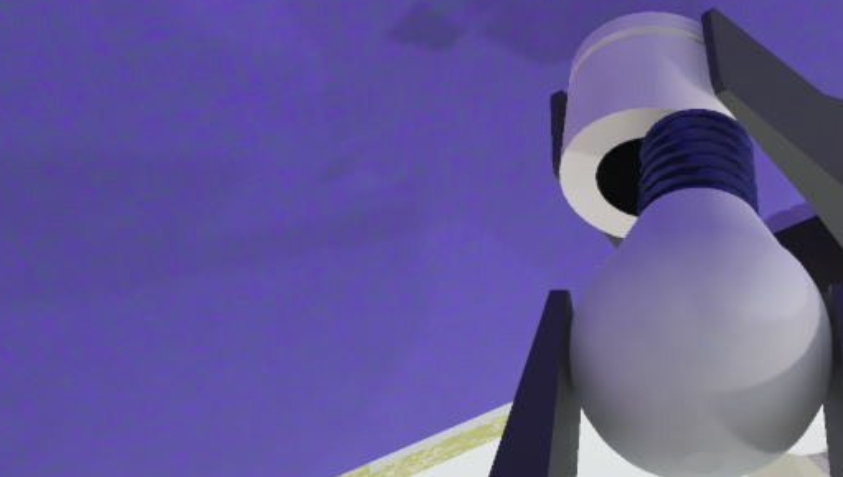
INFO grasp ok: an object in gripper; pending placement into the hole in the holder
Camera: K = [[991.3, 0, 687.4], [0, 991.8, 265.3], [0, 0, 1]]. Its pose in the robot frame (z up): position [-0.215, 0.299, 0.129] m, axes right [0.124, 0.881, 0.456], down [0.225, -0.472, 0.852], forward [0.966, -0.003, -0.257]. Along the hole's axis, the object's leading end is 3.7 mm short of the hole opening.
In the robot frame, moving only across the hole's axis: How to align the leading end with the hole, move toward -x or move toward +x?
+x
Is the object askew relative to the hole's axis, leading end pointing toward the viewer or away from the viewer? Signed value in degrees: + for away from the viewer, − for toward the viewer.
1
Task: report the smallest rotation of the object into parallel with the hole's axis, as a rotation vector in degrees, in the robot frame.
[0, 1, 1]
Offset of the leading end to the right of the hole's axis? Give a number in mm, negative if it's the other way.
7
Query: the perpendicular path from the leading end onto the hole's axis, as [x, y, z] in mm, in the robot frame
[7.3, -8.9, 0.4]
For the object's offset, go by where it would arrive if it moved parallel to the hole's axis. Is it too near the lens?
Yes
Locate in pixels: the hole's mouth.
x=652, y=179
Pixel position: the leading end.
x=696, y=150
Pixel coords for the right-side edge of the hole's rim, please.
x=709, y=179
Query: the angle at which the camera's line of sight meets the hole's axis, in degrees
44
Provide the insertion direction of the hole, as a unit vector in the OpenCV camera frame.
[-0.01, -0.75, 0.66]
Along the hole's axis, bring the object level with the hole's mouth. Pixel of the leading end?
x=696, y=133
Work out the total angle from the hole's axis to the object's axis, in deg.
1
